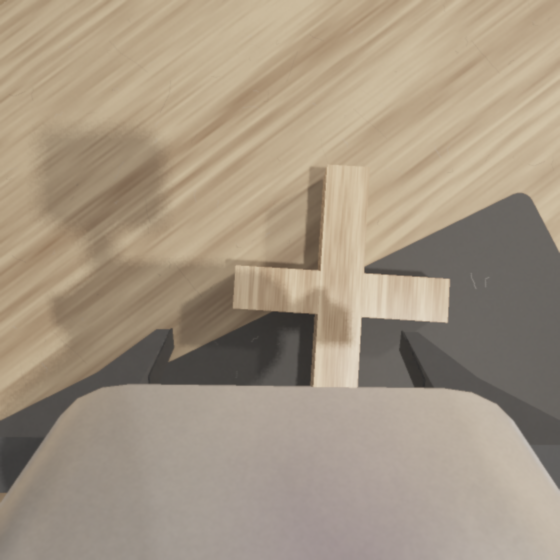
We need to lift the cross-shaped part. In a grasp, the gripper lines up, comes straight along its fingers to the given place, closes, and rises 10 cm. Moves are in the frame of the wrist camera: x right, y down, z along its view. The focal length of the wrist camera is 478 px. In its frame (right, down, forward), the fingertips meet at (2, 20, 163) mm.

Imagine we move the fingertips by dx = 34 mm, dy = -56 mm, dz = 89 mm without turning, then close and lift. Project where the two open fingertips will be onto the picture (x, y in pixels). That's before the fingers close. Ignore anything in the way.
(275, 211) and (421, 213)

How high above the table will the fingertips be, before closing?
21 mm

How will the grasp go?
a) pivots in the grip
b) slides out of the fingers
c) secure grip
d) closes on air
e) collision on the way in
c
